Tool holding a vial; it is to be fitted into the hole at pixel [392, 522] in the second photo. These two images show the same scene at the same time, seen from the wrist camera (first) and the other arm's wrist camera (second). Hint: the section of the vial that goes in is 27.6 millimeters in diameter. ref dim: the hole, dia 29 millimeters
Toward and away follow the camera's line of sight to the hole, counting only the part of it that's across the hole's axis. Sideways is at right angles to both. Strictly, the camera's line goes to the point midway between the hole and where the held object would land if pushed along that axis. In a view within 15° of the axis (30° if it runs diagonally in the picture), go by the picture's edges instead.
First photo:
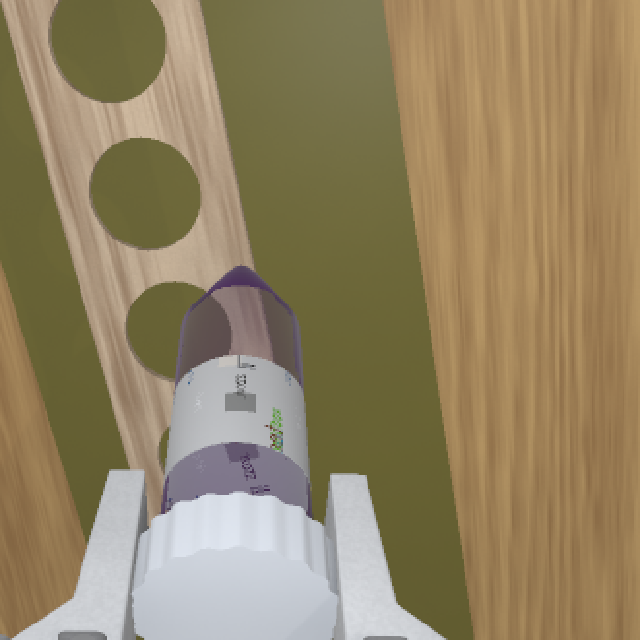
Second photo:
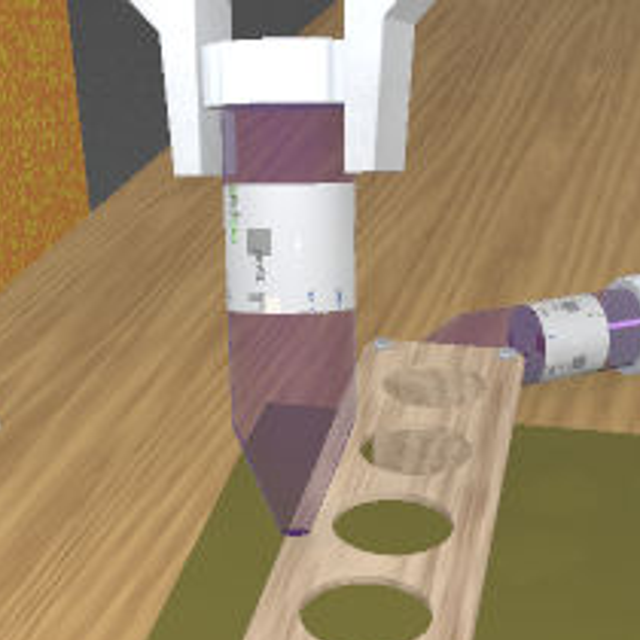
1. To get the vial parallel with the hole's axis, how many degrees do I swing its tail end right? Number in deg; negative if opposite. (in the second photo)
1
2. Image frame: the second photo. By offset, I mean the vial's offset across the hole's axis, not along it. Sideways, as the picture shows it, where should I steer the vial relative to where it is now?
Further right
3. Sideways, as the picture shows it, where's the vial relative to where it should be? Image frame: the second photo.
Too far left
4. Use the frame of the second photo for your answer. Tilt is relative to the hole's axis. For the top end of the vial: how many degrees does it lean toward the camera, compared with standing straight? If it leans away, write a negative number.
-18°
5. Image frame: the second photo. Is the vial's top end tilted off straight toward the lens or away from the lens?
Away from the lens, 18 degrees.
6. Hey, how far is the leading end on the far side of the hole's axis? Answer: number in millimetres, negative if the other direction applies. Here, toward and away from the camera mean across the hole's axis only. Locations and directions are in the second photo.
-9.8
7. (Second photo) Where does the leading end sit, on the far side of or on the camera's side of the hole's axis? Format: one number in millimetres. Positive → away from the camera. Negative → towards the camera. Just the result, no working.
-9.8
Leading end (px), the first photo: x=241, y=276
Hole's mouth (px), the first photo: x=178, y=333
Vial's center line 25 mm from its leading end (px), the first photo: x=240, y=335
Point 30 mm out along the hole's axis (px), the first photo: x=151, y=378
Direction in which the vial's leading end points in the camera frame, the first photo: [0.00, -0.60, 0.80]
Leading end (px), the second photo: x=295, y=532
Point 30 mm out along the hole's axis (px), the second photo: x=397, y=406
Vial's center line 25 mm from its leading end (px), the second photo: x=293, y=422
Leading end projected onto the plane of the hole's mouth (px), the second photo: x=295, y=544
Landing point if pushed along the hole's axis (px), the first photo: x=243, y=273
